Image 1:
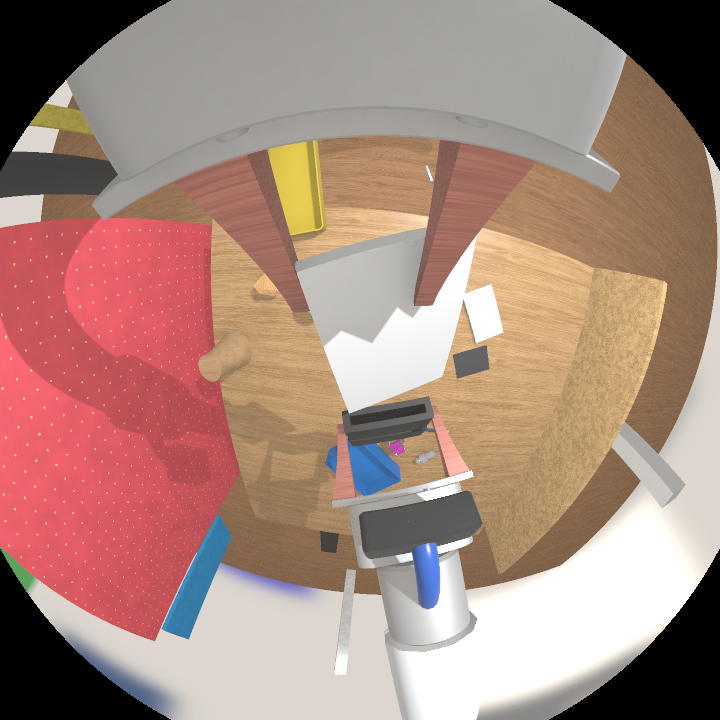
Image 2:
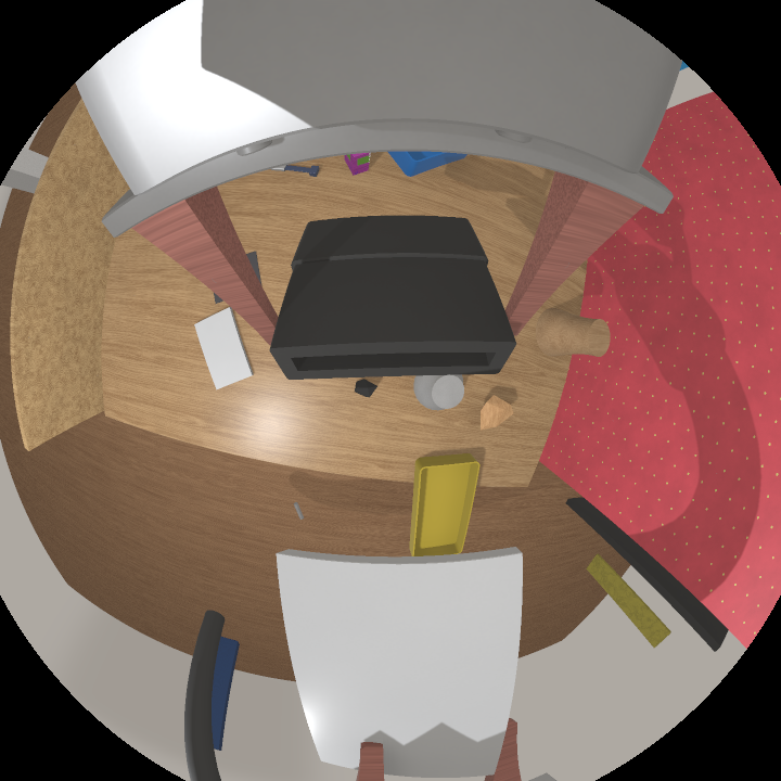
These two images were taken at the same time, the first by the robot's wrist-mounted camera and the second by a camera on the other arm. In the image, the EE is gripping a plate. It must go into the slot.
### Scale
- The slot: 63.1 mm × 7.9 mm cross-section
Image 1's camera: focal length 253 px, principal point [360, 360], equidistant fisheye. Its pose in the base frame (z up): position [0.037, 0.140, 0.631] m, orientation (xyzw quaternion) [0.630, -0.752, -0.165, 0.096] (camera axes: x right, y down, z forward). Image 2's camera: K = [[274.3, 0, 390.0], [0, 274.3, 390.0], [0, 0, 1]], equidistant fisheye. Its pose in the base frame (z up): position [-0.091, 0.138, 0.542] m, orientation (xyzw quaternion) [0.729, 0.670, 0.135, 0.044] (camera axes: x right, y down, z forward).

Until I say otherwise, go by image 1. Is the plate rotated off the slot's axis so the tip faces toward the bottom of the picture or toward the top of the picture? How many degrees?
down, 7 deg
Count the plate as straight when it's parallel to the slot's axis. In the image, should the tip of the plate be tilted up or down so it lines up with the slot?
up
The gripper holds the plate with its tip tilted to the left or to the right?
The tip is tilted to the right.
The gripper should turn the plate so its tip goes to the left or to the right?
So the tip goes to the left.
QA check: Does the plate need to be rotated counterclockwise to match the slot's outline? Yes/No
No
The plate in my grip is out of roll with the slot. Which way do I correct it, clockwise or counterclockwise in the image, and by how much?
Clockwise, by 12°.
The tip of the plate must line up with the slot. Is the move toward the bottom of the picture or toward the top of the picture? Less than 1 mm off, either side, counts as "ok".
ok
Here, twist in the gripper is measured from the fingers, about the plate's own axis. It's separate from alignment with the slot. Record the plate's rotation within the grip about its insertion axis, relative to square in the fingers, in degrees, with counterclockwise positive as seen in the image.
+18°
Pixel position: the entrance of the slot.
[388, 414]
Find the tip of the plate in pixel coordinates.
[395, 390]
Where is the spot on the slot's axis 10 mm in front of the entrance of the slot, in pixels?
[388, 411]
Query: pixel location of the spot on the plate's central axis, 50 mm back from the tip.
[395, 338]
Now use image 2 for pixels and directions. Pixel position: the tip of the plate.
[390, 559]
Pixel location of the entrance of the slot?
[394, 360]
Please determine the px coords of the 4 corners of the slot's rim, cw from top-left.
[290, 357], [496, 352], [488, 365], [297, 371]
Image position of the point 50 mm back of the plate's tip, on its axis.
[400, 701]
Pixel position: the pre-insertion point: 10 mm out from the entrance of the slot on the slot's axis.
[395, 389]
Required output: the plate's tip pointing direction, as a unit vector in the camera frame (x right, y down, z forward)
[-0.05, -0.94, 0.33]
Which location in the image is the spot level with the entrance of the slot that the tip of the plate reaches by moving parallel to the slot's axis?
[385, 361]
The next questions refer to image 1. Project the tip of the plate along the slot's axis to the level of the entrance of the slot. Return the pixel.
[391, 414]
